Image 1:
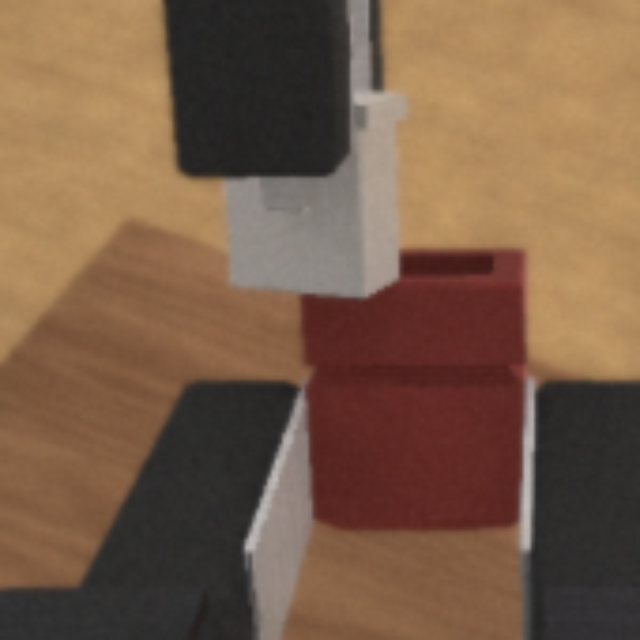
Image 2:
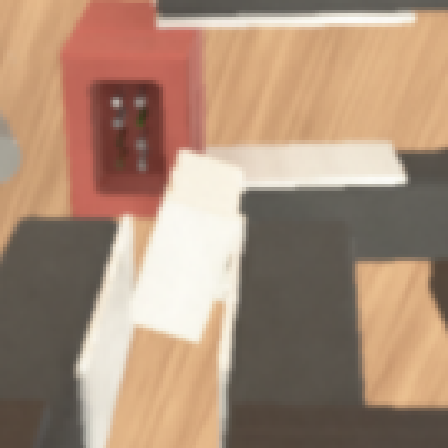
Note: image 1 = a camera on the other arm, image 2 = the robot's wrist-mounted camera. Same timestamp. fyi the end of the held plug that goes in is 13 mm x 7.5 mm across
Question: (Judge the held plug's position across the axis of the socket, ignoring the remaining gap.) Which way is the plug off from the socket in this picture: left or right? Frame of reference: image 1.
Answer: left
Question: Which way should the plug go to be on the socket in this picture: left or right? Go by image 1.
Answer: right
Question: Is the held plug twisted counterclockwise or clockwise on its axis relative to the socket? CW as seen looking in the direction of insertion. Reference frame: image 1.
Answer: clockwise
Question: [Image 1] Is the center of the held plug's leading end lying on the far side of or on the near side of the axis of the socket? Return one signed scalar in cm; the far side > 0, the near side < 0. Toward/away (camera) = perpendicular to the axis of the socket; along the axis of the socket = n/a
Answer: -0.6
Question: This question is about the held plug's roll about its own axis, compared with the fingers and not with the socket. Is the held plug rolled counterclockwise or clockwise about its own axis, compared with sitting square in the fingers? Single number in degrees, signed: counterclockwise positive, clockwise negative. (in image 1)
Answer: -18
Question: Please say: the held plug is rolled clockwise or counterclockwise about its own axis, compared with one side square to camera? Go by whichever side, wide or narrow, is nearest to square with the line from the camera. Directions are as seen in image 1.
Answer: clockwise
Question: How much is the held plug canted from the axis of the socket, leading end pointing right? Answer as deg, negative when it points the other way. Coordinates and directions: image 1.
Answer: 0
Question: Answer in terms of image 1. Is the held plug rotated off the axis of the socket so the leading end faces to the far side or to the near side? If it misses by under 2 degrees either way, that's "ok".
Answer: ok
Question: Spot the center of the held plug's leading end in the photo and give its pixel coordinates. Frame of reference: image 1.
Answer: [316, 283]
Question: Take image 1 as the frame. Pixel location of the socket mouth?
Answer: [418, 264]
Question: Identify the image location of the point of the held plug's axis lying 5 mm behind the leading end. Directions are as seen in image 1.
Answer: [313, 226]
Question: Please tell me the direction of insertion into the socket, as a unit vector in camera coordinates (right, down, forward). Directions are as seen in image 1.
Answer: [0.01, 0.95, 0.31]
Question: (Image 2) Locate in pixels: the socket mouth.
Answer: [127, 139]
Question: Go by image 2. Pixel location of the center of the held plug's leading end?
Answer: [195, 208]
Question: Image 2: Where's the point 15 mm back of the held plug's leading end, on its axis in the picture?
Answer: [183, 268]
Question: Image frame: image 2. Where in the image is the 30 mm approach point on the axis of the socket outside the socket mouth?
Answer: [86, 261]
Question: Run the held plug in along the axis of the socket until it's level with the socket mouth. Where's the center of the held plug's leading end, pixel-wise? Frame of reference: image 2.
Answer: [195, 208]
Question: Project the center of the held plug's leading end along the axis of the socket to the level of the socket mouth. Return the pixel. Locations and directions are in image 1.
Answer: [316, 285]
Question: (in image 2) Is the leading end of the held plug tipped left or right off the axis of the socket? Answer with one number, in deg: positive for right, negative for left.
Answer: 1
